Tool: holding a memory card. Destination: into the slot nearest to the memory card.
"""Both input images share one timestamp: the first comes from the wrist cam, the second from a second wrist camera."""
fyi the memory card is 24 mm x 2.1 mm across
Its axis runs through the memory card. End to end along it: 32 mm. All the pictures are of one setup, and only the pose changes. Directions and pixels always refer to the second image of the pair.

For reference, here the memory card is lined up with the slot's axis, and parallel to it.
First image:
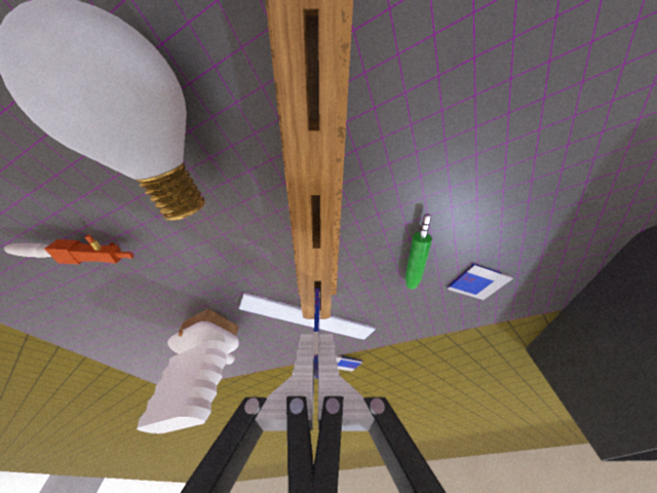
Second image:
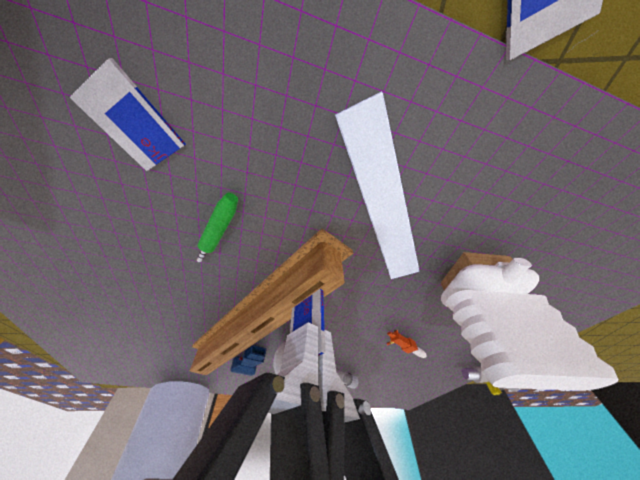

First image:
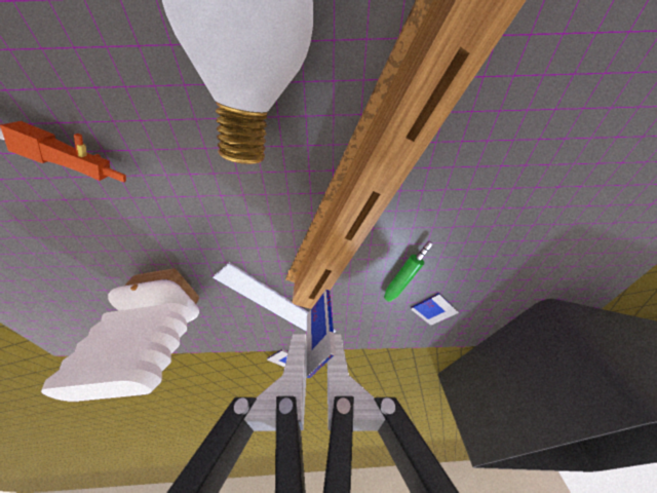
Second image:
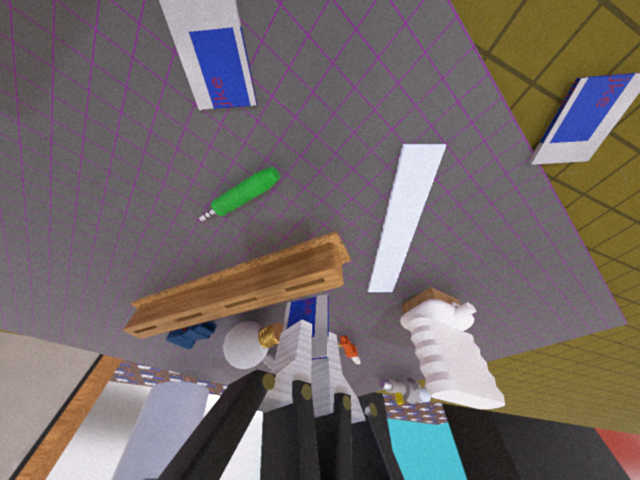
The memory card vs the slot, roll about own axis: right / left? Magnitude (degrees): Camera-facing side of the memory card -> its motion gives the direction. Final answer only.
right, 3 deg
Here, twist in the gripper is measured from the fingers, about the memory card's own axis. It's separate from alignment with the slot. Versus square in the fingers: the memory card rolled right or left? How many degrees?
right, 26 deg

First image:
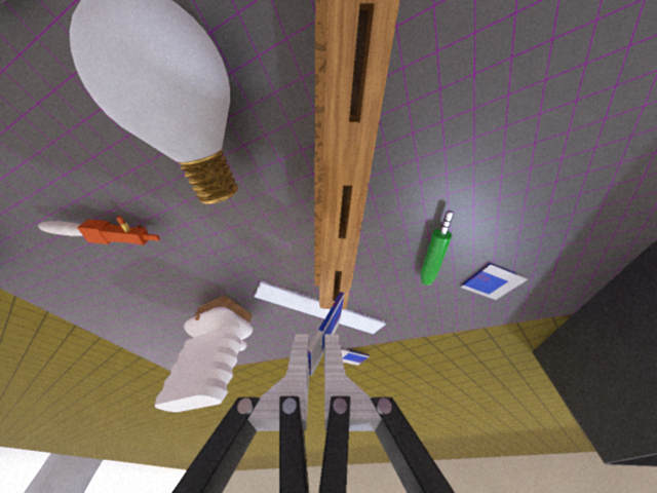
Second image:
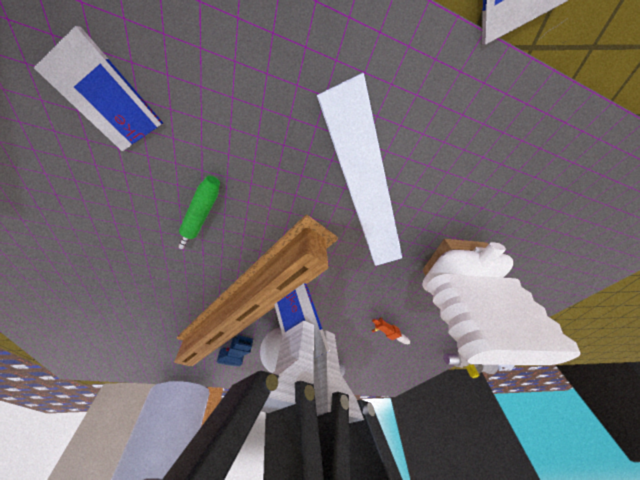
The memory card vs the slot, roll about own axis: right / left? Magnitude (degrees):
0 deg
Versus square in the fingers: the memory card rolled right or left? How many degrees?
right, 2 deg

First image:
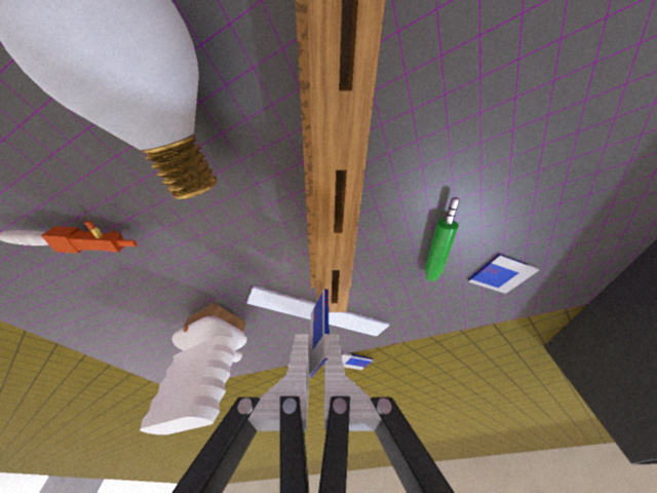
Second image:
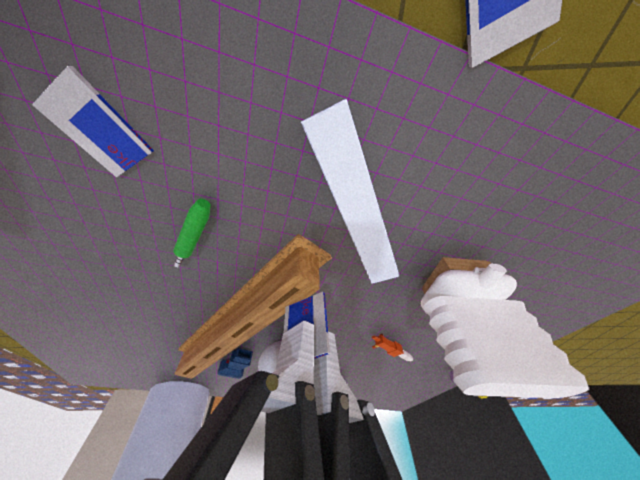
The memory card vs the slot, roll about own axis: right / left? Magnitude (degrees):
right, 18 deg
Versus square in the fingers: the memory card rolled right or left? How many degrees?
right, 18 deg

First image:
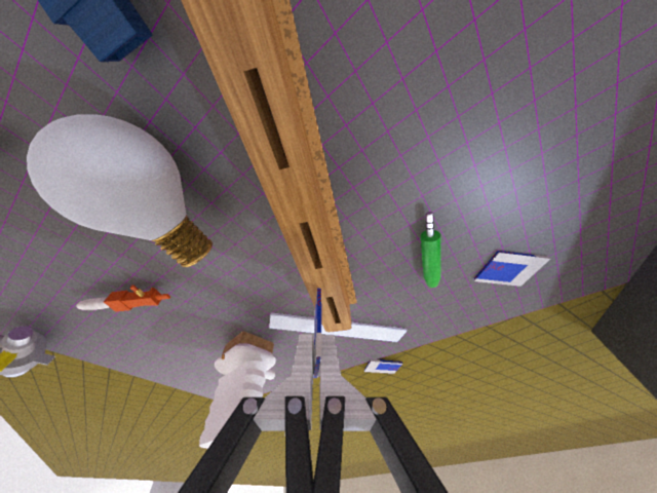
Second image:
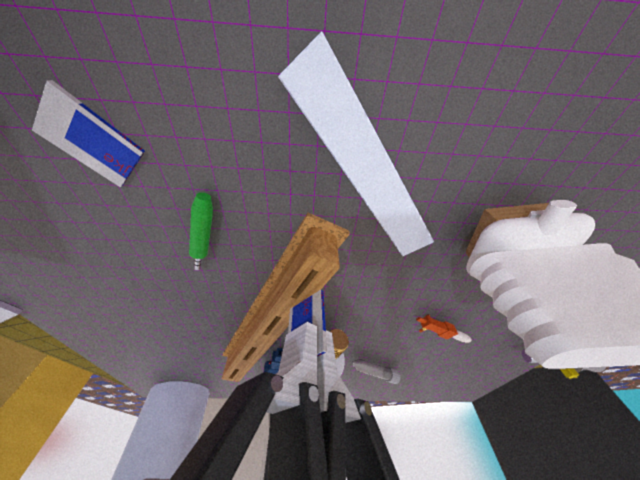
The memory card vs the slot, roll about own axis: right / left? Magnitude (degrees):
right, 18 deg
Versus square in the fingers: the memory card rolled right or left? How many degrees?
right, 5 deg
